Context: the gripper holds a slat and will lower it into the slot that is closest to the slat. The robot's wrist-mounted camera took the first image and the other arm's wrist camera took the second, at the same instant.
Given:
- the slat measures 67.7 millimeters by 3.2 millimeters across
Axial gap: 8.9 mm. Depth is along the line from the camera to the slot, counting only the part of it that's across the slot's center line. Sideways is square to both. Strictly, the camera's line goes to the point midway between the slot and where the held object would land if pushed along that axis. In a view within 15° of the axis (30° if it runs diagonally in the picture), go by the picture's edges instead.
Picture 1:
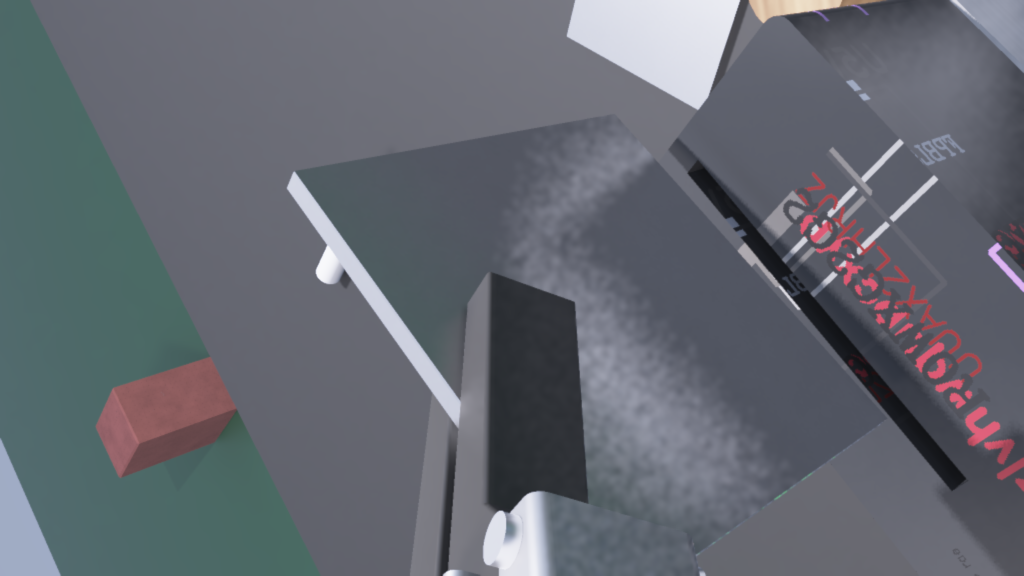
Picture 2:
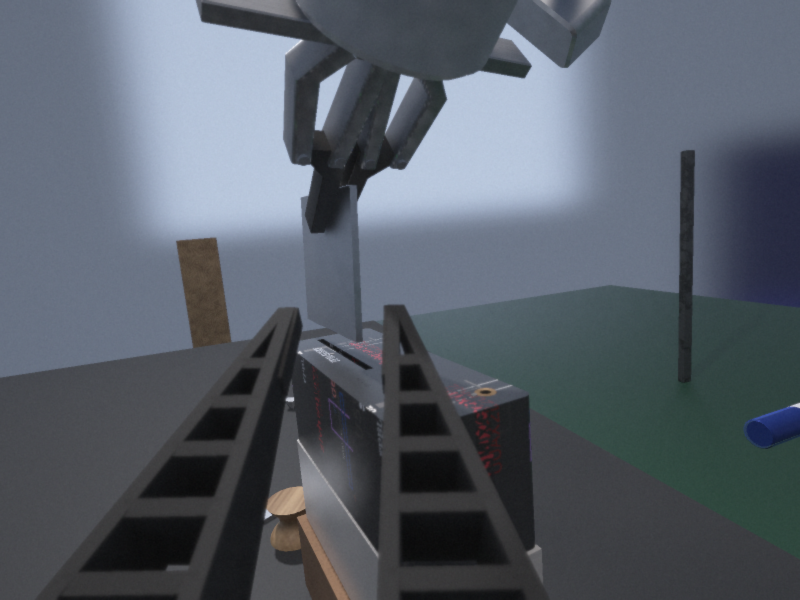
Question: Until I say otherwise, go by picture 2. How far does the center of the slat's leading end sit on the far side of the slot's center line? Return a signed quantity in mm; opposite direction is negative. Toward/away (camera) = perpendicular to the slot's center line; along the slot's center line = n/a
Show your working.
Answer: Picture 2: leading end at [331, 329], slot at [341, 352]
Picture 1: leading end at [736, 261], slot at [817, 315]
Let g be the gap along the axis, d the offset away from picture 2's camera, and s the offset to the right in picture 2
s ≈ -3.4 mm
In picture 2 it looks 12.1 mm out along the axis: 0.97 g + 0.26 d = 12.1
In picture 1 it looks -13.7 mm across the axis (down is positive): -1.0 d + 0.08 s = -13.7
Solving: g = 8.9 mm, d = 13.4 mm
Answer: 13.4

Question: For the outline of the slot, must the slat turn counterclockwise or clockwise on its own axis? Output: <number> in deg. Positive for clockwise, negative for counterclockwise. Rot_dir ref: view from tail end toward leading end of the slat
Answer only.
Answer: 2
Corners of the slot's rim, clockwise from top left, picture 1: [697, 159], [968, 480], [951, 491], [687, 173]
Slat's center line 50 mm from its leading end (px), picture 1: [529, 341]
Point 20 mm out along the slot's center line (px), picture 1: [748, 350]
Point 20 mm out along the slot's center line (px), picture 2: [337, 311]
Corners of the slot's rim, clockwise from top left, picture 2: [316, 340], [323, 338], [373, 368], [365, 370]
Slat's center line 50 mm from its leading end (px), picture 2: [326, 227]
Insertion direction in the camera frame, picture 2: [0.08, 0.98, 0.16]
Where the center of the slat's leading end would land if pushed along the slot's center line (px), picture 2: [333, 346]
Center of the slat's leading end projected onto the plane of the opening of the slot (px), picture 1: [767, 249]

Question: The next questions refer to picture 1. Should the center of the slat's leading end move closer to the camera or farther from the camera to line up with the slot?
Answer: Closer

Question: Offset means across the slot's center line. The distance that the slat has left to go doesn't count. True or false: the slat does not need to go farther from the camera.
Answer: True
